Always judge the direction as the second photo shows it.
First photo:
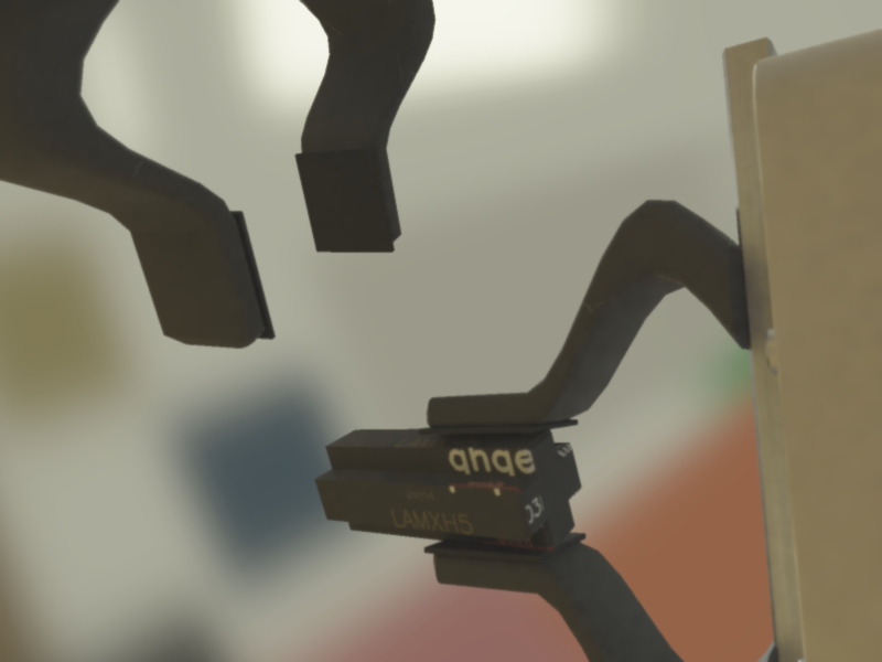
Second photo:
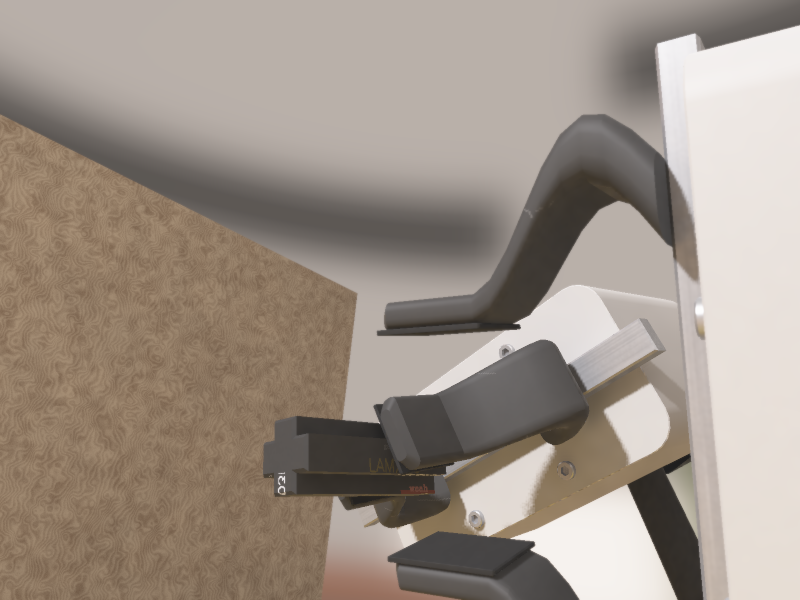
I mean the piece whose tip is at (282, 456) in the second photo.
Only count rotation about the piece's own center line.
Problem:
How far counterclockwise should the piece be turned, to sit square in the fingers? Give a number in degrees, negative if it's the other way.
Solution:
19

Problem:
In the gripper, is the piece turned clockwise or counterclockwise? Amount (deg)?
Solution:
clockwise, 19°
